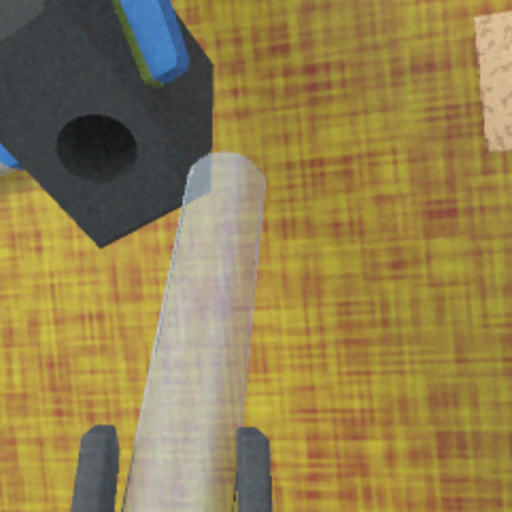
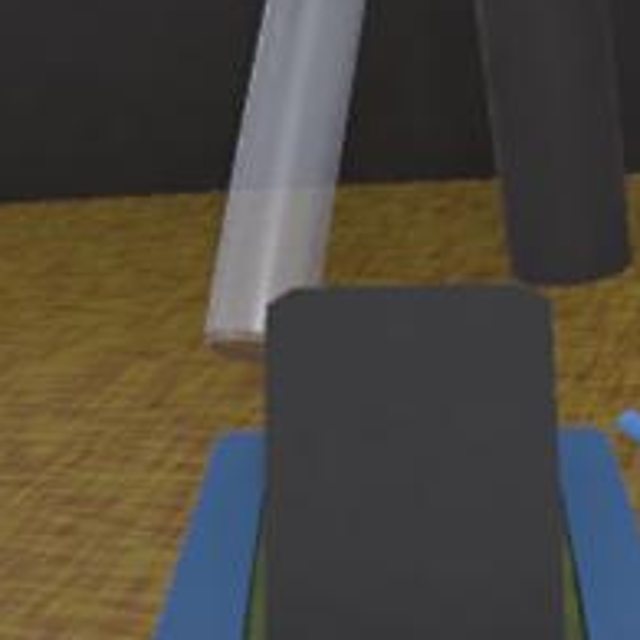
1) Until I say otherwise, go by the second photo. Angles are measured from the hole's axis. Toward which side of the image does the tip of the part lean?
Left
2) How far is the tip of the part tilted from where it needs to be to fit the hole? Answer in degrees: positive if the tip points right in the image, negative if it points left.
-8.0°
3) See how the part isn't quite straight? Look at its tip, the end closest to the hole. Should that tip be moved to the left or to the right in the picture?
Right
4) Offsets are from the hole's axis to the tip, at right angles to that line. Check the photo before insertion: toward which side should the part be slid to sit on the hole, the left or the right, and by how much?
The right, 15.2 mm
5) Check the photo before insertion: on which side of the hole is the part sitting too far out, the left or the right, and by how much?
The left, 15.2 mm
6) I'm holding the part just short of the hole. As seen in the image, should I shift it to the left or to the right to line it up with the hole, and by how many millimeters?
To the right, 15.2 mm
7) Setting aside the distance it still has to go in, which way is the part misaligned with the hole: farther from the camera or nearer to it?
Farther
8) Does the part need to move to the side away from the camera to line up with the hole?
No
